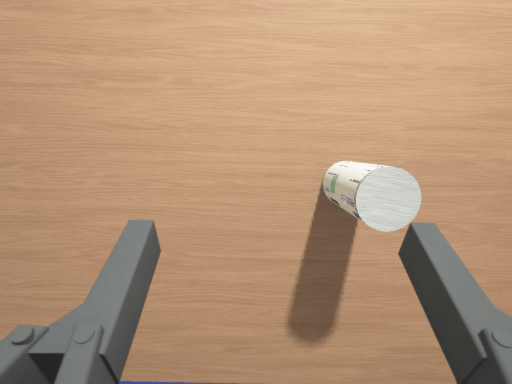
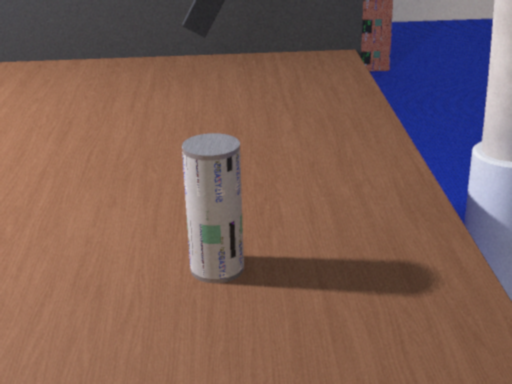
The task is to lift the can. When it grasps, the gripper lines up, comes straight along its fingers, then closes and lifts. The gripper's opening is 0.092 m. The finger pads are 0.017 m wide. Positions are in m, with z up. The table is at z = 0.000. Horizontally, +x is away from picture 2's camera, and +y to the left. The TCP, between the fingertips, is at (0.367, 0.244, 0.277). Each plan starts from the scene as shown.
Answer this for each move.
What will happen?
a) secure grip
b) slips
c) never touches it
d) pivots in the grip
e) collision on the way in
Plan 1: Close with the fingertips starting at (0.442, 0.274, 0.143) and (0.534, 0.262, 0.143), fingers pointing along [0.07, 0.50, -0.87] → c
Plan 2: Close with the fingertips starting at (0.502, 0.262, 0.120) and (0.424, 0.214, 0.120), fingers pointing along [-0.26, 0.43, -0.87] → a
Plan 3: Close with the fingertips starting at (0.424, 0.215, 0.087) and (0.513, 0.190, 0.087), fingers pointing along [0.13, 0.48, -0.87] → c
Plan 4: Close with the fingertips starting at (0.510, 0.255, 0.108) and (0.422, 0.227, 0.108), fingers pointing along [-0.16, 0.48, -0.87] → a
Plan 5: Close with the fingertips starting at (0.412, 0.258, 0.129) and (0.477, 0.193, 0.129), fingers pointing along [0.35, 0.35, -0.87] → b
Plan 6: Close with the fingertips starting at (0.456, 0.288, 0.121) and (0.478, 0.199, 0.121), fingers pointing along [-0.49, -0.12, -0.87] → a
